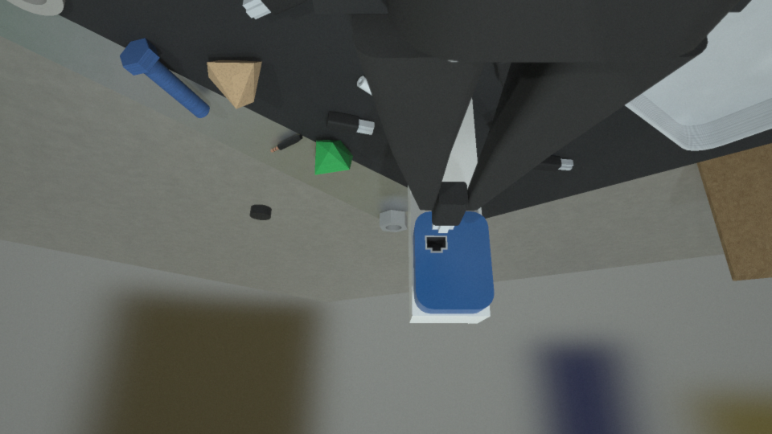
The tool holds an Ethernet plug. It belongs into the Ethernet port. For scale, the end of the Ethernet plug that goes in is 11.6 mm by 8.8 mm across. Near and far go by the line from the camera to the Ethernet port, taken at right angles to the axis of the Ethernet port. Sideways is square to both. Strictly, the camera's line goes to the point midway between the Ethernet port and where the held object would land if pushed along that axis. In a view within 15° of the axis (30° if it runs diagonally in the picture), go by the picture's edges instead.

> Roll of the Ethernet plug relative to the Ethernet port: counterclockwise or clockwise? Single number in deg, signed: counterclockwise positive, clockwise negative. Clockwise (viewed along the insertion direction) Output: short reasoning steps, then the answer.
Across its leading end, its midline runs from (432, 224) to (452, 224)
Matched to the Ethernet port, that would run from (432, 224) to (452, 224)
So it's rolled about 0°
=> 0
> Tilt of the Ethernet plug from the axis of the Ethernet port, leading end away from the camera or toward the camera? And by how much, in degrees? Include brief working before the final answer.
Leading end at (442, 224)
30 mm back along its center line: (449, 203)
If it were straight, that would be at (449, 203)
The difference has a component of 0.0 px away from the camera
At about 1.83 px/mm, that's 0.0 / 1.83 = 0.0 mm
Its tail end leans asin(0.0 / 30) = 0° that way
=> 0°
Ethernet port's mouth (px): (436, 242)
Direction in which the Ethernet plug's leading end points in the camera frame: [0.01, 0.36, 0.93]
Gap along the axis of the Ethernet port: 34.9 mm
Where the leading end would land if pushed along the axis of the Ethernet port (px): (435, 242)
